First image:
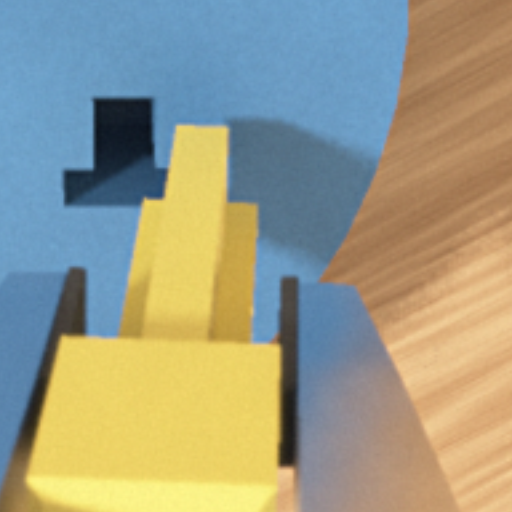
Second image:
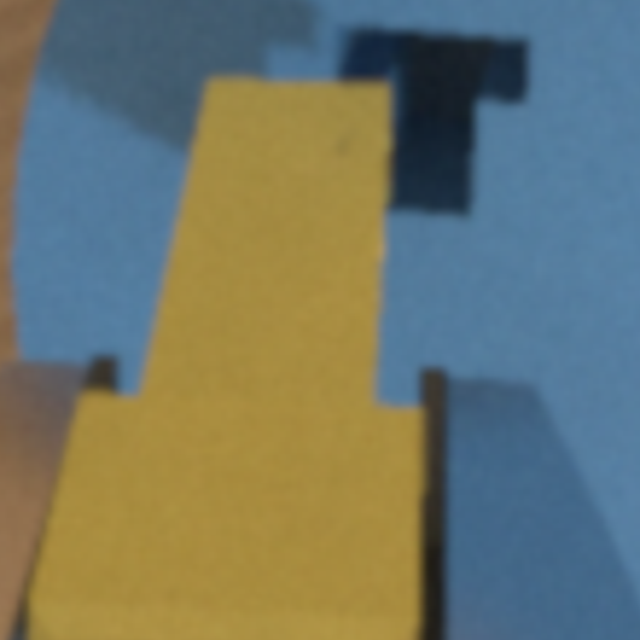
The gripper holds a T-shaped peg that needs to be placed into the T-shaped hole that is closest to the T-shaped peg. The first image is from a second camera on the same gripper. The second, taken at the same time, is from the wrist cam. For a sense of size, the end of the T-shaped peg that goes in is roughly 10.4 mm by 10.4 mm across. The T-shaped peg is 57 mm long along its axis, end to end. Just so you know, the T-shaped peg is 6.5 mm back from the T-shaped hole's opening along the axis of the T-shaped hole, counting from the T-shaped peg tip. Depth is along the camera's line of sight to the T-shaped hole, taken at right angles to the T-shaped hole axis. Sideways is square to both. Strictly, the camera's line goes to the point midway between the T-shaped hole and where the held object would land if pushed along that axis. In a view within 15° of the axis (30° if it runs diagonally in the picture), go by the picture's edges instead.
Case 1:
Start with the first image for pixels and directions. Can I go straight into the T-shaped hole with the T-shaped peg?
Not yet. Tilt the T-shaped peg's tail end 6 degrees to the right and 4 degrees further from the camera, pivoting on its tip. Shift the T-shaped peg 6.8 mm to the left. Then slide it straight in.
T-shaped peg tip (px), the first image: [201, 178]
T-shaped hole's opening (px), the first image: [124, 152]
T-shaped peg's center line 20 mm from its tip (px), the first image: [187, 287]
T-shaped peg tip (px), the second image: [297, 164]
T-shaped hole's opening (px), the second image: [428, 123]
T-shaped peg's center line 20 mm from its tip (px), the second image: [276, 328]
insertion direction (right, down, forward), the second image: [0.12, -0.39, 0.91]
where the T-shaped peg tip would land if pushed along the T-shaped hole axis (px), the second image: [315, 126]
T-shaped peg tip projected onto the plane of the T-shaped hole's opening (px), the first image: [197, 145]
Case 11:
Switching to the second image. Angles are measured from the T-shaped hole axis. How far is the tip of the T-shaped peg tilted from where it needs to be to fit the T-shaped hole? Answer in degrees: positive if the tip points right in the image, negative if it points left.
-7°
